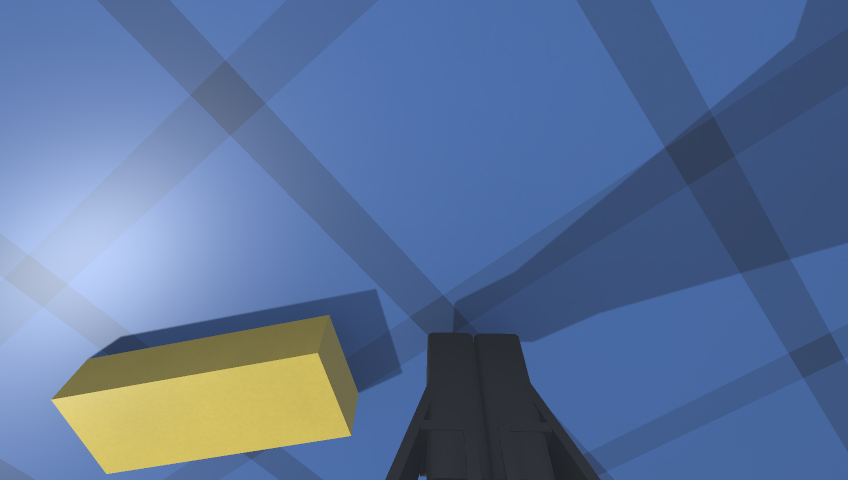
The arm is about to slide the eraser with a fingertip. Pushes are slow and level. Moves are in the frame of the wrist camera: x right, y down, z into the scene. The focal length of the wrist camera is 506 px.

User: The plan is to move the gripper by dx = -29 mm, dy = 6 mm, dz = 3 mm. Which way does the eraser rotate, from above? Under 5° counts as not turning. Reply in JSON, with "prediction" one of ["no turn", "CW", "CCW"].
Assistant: {"prediction": "no turn"}

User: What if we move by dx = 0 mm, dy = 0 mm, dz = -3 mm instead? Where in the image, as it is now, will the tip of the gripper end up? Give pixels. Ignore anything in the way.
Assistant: [473, 355]
